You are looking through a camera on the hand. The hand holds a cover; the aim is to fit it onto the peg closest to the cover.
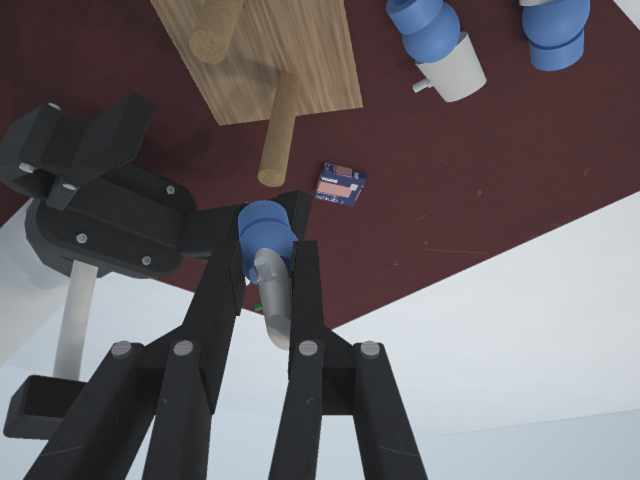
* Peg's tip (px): (271, 178)
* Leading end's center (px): (262, 219)
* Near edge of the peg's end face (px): (272, 169)
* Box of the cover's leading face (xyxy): [237, 199, 287, 238]
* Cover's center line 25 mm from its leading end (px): (270, 264)
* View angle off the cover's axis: 40°
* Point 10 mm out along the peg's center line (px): (267, 196)
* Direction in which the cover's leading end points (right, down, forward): [-0.21, -0.67, 0.72]

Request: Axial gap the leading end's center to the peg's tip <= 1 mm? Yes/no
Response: No
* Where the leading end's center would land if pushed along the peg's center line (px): (270, 177)
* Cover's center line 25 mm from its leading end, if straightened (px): (252, 275)

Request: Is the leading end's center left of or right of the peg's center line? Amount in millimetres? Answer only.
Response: 0.2 mm left

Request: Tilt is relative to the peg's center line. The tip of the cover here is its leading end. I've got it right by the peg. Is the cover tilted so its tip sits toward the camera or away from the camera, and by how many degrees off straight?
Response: Tip away from the camera, 18°

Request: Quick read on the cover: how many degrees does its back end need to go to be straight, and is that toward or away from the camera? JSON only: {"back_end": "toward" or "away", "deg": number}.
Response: {"back_end": "away", "deg": 18}

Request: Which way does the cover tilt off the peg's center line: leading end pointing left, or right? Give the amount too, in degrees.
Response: 13° left

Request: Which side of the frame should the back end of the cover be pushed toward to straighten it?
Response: Left
